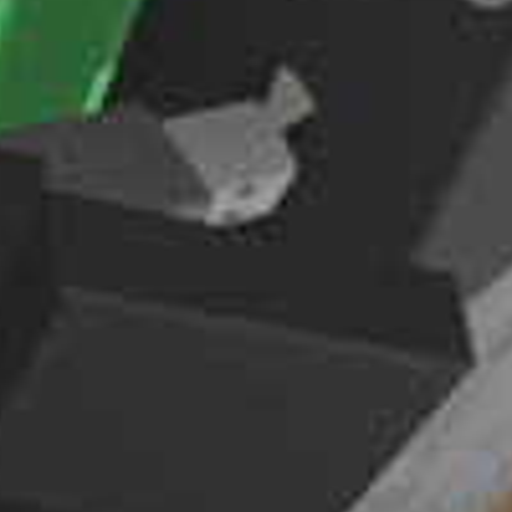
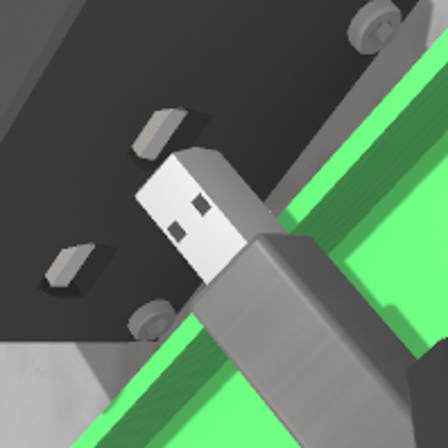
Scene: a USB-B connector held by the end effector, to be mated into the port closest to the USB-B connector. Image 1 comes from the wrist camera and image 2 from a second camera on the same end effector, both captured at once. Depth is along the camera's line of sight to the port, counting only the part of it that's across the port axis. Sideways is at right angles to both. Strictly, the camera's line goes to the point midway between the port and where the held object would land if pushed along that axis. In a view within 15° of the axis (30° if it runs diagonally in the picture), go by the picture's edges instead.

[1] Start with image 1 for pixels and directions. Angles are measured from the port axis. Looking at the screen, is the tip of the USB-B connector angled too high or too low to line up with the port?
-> Too low
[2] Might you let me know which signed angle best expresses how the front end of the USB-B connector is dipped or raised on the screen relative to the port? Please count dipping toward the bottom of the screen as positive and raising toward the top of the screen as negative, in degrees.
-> +12.2°
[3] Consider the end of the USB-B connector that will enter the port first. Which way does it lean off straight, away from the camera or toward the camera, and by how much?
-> Toward the camera, 2.5°
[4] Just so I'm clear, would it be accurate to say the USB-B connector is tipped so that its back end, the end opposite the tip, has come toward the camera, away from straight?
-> No
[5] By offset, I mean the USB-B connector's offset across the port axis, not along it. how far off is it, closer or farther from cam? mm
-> closer, 1.7 mm
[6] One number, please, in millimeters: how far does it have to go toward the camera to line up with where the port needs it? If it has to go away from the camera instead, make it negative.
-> -1.7 mm
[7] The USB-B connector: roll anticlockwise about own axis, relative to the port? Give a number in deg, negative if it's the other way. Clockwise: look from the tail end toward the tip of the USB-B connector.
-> -6.2
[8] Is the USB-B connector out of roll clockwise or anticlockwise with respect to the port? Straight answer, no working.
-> clockwise
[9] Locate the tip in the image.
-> (262,159)
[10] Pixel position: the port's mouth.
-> (273,103)
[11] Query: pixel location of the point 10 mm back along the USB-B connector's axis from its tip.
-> (176,182)
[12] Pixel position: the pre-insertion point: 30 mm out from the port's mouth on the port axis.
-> (49,233)
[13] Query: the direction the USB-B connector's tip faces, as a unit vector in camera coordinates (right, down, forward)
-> [0.83, -0.21, 0.52]
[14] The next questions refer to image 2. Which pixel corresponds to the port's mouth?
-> (166,139)
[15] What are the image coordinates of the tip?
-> (172,176)
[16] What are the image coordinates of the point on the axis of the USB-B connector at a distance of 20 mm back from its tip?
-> (303,332)
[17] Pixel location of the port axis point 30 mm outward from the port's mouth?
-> (333,356)
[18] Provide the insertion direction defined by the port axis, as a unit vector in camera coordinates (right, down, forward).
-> [-0.55, -0.72, 0.42]
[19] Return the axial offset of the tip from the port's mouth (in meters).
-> 0.0066
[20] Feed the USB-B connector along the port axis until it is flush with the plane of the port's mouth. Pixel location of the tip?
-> (138,131)
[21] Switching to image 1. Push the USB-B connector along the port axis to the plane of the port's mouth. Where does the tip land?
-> (306,132)
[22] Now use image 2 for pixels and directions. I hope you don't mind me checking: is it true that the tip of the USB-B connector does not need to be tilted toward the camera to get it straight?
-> Yes
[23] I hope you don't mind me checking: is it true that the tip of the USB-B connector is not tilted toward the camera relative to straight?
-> No
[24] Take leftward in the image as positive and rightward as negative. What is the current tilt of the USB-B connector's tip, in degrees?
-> 2.5°
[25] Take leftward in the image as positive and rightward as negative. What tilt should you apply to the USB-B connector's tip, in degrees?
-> -2.5°
